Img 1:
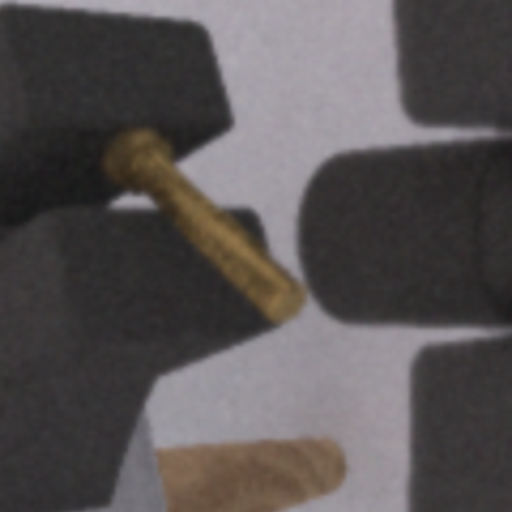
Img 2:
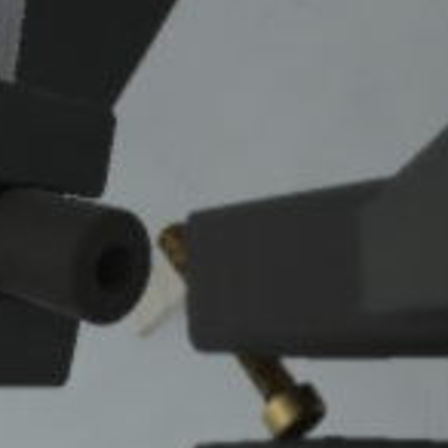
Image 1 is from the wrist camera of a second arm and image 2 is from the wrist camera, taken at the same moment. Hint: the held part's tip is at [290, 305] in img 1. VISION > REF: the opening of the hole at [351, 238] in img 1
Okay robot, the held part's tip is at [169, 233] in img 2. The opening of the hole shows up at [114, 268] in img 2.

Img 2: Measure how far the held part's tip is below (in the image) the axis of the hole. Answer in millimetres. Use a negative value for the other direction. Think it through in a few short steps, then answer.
Leading end at [169, 233], hole at [114, 268]
Gap along the axis ≈ 5.4 mm
Pushed straight in, it lands at [123, 222]
Its miss has a component of 47.1 px up in the image
Scale that way ≈ 11.67 px/mm
Offset = 47.1 / 11.67 = 4.0 mm
=> -4.0

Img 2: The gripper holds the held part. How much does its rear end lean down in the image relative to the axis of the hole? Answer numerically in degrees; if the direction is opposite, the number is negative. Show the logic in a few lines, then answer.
Leading end at [169, 233]
10 mm back along its center line: [236, 326]
If it were straight, that would be at [266, 259]
The difference has a component of 73.3 px down in the image
At about 13.34 px/mm, that's 73.3 / 13.34 = 5.5 mm
Its rear end leans asin(5.5 / 10) = 33° that way, so its leading end points up in the image
=> 33

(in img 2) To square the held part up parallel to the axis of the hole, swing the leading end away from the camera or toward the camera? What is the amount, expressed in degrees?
Away, 5°
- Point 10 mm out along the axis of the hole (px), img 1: [238, 242]
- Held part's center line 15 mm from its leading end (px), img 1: [163, 184]
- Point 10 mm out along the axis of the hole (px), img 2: [202, 295]
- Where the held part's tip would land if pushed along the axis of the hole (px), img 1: [353, 306]

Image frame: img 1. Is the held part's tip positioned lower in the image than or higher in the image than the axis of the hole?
Lower

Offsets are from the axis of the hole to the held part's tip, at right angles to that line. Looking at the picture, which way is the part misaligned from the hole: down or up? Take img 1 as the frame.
Down
